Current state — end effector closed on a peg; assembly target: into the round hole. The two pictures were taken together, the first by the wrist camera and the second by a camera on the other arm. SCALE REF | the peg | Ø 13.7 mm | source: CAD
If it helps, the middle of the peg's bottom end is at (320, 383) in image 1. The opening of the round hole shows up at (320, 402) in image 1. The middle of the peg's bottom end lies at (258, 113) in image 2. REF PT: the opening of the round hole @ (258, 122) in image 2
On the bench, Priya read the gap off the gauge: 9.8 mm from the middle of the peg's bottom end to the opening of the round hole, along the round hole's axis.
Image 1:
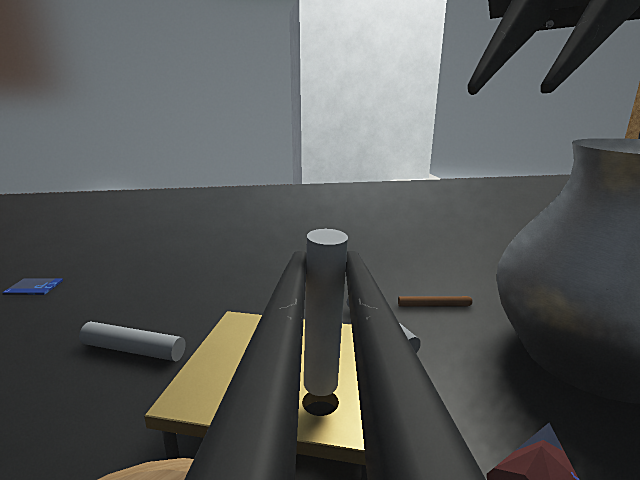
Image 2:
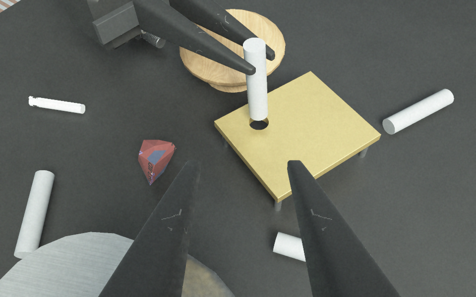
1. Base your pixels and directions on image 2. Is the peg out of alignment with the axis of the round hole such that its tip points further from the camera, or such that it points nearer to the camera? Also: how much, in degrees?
0°

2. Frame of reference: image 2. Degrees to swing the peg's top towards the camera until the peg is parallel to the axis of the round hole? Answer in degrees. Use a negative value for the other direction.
0

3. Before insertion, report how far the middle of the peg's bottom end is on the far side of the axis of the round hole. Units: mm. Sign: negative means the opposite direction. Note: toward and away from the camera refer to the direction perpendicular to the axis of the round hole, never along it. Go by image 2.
0.2

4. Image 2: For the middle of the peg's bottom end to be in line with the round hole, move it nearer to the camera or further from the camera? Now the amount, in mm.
nearer, 0.2 mm

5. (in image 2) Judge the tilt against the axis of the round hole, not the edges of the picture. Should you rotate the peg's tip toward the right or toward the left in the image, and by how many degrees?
Toward the left, 3°

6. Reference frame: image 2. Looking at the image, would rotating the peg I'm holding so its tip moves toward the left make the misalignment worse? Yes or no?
No
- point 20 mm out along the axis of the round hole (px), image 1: (320, 361)
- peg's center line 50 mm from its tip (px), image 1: (325, 271)
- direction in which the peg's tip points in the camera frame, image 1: [-0.03, 0.92, 0.40]
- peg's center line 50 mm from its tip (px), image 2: (255, 61)
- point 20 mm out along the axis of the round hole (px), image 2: (259, 104)
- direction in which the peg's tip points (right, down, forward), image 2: [0.08, 0.59, 0.81]
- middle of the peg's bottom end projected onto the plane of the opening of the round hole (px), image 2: (258, 121)
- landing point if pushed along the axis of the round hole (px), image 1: (320, 402)

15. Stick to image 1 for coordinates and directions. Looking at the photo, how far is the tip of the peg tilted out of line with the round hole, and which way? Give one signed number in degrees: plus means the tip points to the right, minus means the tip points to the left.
-2°

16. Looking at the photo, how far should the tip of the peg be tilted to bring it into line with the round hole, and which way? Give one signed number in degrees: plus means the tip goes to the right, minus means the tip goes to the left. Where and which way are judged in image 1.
2°
